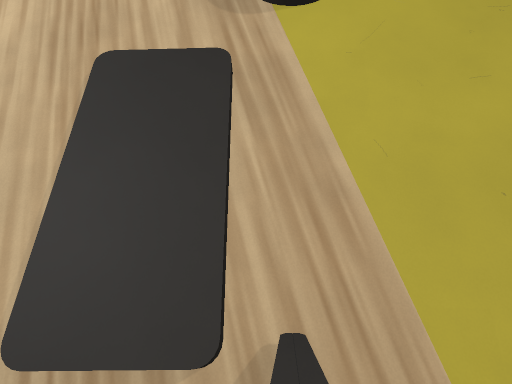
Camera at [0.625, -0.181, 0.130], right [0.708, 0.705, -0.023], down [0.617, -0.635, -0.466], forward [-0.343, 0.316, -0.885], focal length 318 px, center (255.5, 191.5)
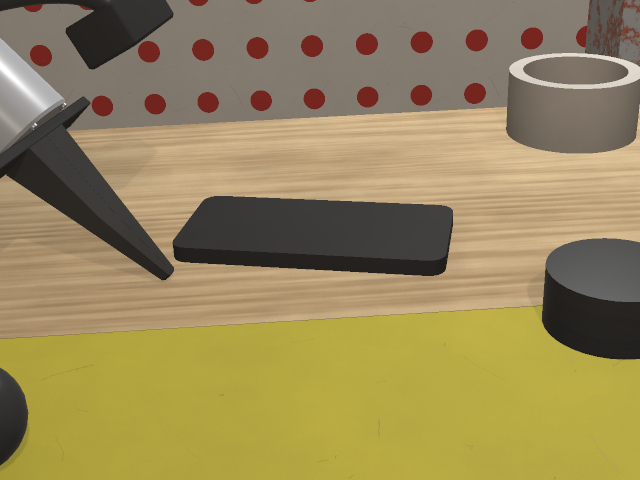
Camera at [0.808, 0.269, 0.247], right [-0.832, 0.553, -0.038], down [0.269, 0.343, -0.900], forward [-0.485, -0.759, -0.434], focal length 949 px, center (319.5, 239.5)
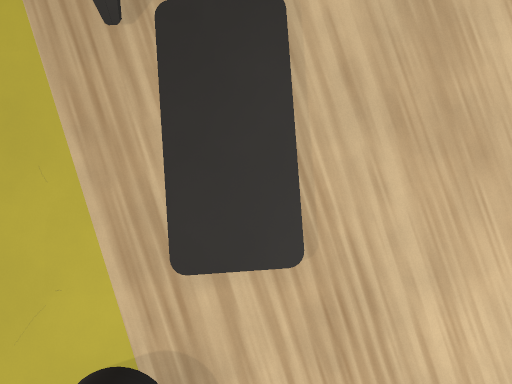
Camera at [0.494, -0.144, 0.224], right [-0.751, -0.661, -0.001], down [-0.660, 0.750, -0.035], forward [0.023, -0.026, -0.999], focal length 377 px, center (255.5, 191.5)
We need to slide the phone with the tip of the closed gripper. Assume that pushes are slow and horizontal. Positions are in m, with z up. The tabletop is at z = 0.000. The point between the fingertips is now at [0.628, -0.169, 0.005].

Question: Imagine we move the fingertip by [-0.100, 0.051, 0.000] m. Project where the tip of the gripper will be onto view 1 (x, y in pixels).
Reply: [213, 111]

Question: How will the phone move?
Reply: It slides, and turns counterclockwise by about 10° (seen from above).
